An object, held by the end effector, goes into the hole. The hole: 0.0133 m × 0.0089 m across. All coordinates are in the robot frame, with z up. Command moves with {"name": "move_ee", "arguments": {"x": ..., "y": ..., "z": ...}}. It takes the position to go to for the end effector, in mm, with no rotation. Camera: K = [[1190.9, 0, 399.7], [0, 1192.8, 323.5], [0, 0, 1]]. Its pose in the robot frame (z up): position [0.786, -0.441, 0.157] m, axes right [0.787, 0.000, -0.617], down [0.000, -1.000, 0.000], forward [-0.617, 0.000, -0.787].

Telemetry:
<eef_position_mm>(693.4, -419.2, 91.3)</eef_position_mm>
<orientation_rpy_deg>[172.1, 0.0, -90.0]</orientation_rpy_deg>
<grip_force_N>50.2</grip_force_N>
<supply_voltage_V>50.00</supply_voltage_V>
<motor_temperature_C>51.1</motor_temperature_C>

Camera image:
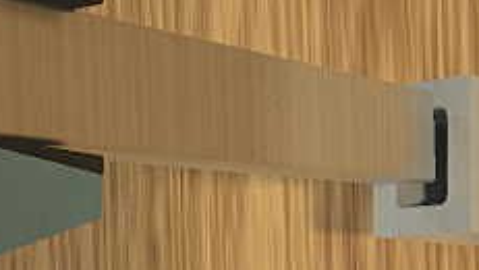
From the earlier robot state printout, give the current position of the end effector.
(693.4, -419.2, 91.3)
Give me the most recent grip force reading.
50.2 N
